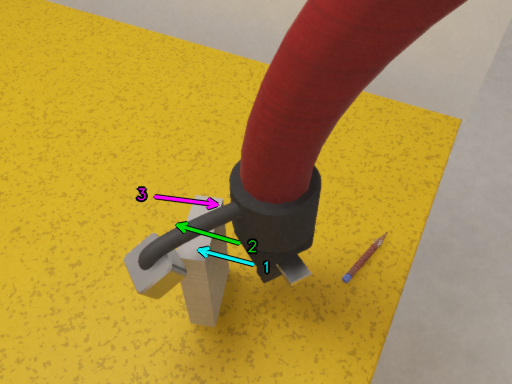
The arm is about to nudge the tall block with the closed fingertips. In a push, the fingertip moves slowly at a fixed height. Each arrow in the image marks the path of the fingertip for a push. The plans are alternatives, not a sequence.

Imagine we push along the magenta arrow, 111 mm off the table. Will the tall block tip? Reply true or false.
true

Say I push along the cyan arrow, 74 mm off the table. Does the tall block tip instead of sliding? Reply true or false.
true
